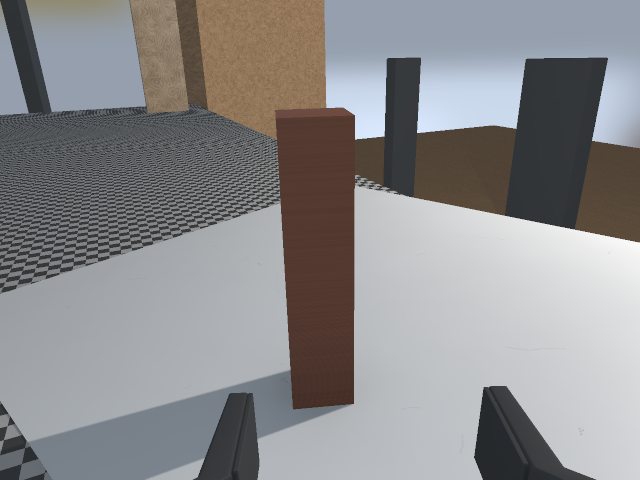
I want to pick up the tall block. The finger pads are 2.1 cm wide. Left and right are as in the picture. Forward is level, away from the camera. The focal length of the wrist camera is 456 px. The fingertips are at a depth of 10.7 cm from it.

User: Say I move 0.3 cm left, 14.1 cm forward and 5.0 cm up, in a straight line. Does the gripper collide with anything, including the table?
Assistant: Yes.

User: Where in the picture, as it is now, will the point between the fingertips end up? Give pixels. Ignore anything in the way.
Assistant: [333, 124]

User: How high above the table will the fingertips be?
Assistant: 11.2 cm
